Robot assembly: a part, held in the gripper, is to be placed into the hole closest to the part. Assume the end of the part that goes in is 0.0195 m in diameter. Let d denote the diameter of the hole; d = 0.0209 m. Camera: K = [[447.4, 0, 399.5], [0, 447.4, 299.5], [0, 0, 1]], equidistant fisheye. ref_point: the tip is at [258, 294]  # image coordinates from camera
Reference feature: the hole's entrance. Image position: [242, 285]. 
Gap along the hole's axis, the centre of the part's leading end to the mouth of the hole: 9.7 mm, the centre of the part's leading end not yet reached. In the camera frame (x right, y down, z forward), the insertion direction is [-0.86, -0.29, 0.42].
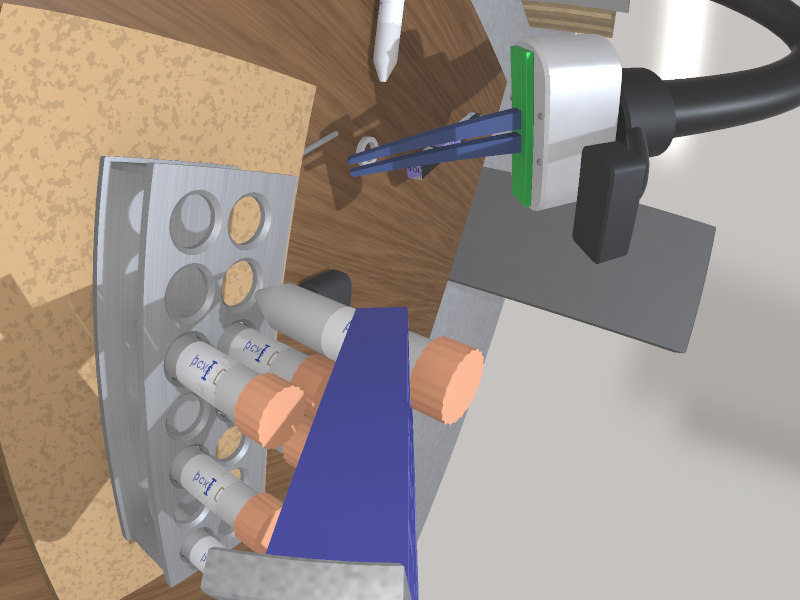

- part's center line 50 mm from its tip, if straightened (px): [354, 333]
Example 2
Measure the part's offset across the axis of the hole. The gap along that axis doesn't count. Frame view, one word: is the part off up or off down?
down
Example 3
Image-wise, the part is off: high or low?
Low
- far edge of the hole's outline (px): [257, 291]
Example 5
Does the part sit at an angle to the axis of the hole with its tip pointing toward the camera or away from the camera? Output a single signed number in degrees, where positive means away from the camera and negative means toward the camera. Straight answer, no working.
+7.1
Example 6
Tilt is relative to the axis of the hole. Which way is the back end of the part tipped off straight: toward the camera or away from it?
The back end is tipped toward the camera.
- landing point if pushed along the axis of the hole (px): [244, 288]
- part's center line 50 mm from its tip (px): [343, 334]
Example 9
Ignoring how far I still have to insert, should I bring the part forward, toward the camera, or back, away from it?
I should bring it forward.
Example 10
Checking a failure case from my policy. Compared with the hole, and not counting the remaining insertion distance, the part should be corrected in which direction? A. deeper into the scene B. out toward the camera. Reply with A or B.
B
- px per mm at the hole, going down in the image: 2.3
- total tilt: 7.4°
